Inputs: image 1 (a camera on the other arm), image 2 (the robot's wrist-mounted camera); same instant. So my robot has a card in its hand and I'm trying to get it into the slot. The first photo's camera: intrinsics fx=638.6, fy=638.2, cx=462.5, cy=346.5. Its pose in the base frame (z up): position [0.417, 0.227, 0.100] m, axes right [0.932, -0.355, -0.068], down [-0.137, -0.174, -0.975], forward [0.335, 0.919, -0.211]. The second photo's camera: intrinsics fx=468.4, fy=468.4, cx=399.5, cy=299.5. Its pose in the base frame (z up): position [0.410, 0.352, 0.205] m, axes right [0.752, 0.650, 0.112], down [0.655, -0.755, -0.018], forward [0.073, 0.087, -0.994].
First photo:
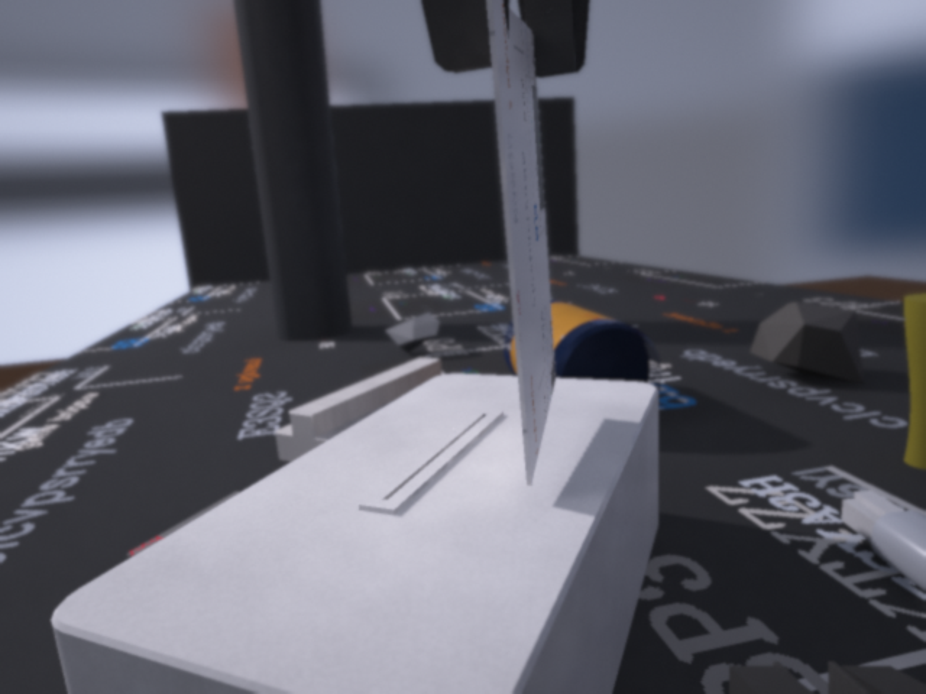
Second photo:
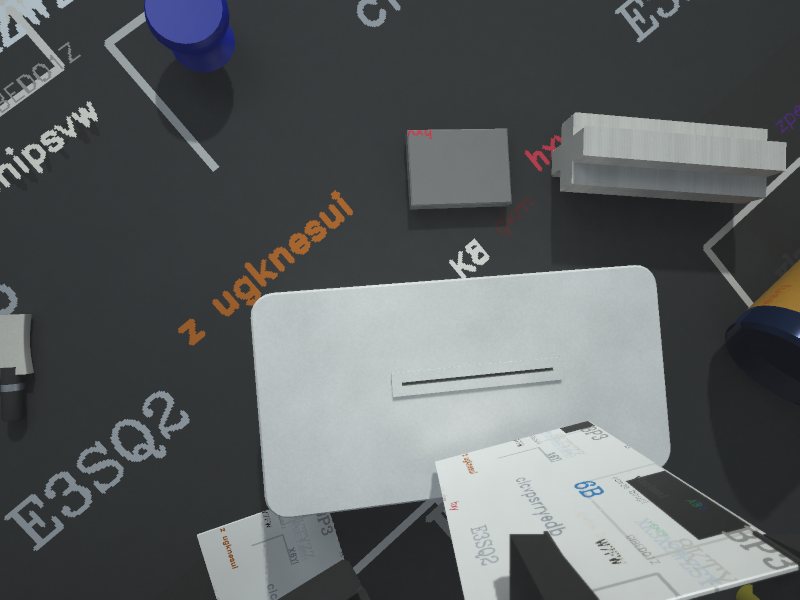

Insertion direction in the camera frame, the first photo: [0.07, 0.98, 0.21]
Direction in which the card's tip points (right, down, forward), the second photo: [0.00, 0.00, 1.00]
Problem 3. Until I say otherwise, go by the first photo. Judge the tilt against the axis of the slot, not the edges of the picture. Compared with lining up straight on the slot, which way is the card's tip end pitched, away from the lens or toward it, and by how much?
Away from the lens, 6°
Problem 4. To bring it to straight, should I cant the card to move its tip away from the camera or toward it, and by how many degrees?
Tip toward the camera, 6°
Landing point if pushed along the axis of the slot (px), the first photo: (544, 445)
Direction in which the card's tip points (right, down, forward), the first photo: [0.10, 0.94, 0.31]
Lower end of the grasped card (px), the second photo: (512, 442)
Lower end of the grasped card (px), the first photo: (543, 424)
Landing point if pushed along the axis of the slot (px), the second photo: (506, 438)
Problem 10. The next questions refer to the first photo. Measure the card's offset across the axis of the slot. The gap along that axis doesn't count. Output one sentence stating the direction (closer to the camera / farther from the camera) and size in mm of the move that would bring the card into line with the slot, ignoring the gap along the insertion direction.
Move it 1 mm farther from the camera.
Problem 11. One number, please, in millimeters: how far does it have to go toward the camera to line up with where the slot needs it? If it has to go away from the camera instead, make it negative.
-1 mm
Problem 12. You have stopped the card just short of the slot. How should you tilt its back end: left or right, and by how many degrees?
Right, 2°
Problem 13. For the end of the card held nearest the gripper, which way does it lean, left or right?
left
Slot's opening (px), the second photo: (479, 376)
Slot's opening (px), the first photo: (443, 449)
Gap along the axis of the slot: 5 mm
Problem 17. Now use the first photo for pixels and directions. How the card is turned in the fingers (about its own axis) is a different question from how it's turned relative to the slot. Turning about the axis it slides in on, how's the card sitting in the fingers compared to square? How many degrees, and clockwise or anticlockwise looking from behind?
15 degrees anticlockwise
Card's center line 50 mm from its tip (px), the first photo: (528, 206)
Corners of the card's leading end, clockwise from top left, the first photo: (551, 382), (555, 382), (532, 482), (527, 482)
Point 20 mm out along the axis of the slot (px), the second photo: (497, 386)
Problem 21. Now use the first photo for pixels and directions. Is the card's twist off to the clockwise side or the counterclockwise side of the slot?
counterclockwise
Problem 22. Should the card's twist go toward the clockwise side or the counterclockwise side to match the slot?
clockwise
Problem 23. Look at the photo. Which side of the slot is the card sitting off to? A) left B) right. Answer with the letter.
B
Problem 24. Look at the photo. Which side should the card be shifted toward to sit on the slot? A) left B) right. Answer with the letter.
A
